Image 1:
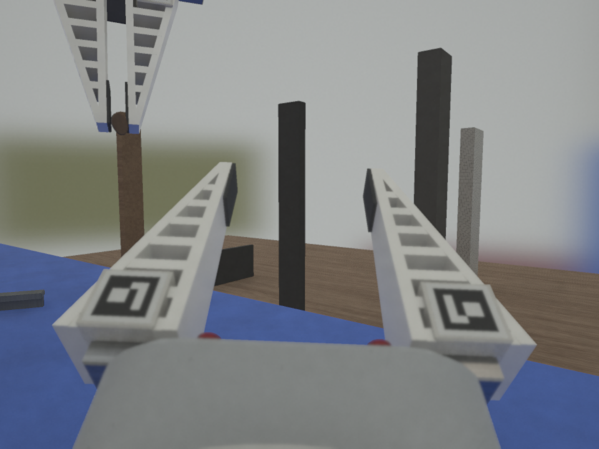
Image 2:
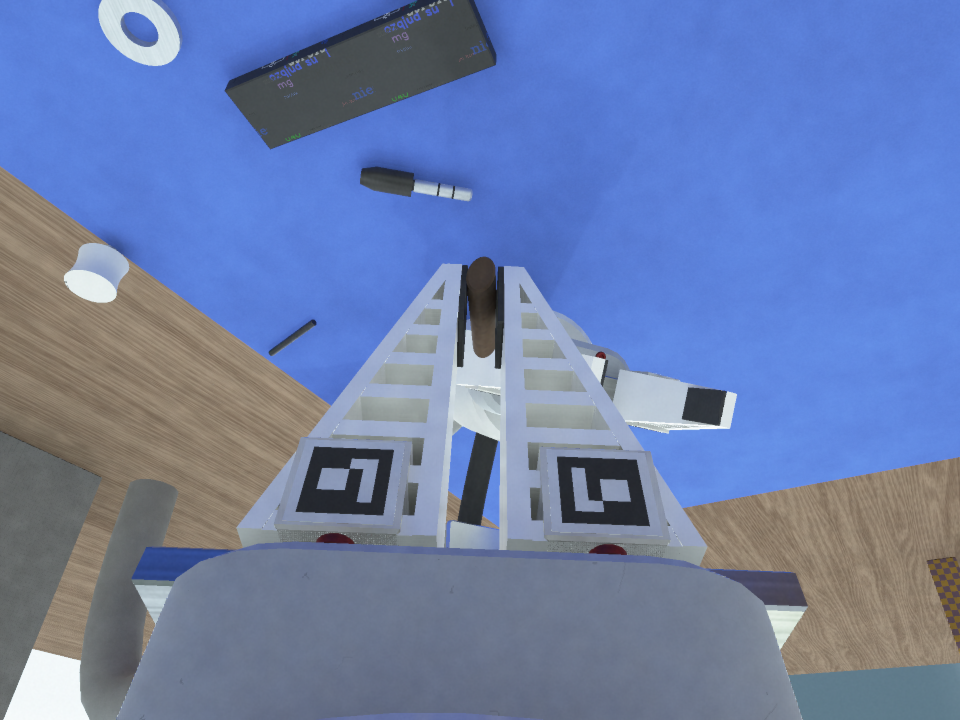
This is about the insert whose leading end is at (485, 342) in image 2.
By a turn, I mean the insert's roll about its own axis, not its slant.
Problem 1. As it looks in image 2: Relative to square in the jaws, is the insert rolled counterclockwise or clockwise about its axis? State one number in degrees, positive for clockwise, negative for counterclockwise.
11

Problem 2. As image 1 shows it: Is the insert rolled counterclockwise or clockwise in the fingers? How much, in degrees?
counterclockwise, 11°

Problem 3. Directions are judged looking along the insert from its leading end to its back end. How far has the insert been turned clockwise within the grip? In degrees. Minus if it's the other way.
-11
